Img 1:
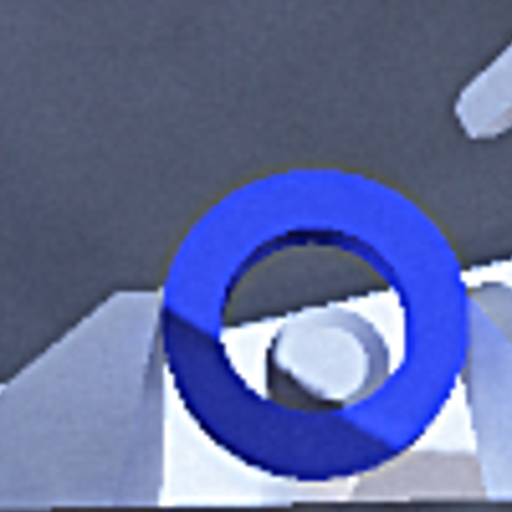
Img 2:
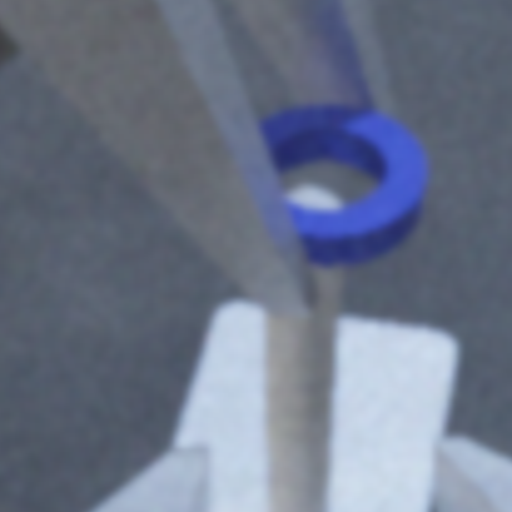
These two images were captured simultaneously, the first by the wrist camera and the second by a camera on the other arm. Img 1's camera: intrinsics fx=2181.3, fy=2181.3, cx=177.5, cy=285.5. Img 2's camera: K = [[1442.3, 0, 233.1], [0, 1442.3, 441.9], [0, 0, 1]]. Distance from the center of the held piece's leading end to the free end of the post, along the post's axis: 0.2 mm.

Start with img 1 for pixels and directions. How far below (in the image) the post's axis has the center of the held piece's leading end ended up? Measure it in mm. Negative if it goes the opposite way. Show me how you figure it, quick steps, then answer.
Lower end at [313, 333], post at [329, 363]
Gap along the axis ≈ 0.2 mm
Pushed straight on, it lands at [313, 333]
Its miss has a component of 30.0 px toward the top of the picture
Scale that way ≈ 16.35 px/mm
Offset = 30.0 / 16.35 = 1.8 mm
So: -1.8
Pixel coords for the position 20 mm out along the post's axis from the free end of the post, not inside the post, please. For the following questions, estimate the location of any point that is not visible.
[343, 289]
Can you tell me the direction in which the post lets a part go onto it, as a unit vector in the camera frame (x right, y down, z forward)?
[0.03, 0.22, 0.97]
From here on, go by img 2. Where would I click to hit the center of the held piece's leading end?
[325, 201]
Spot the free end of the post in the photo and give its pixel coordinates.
[303, 203]
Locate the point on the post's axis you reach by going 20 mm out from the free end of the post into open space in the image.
[307, 21]
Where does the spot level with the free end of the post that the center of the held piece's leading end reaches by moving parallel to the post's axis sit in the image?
[325, 202]
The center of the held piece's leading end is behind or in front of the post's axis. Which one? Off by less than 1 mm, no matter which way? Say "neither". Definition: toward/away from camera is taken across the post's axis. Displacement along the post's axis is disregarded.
neither
